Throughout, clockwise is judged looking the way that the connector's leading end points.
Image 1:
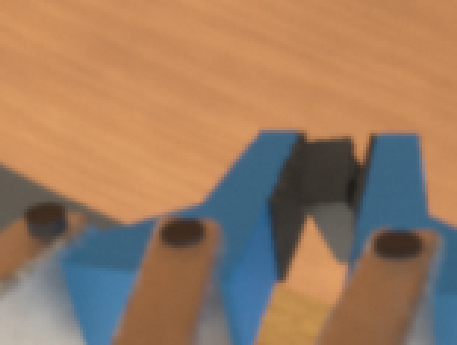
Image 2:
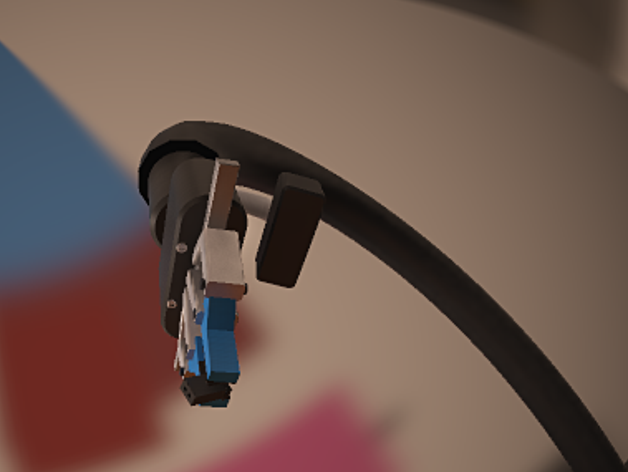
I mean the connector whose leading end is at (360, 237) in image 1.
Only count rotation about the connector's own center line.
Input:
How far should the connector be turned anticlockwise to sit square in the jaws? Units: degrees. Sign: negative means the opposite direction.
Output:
-2

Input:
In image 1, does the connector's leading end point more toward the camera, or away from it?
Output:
Away
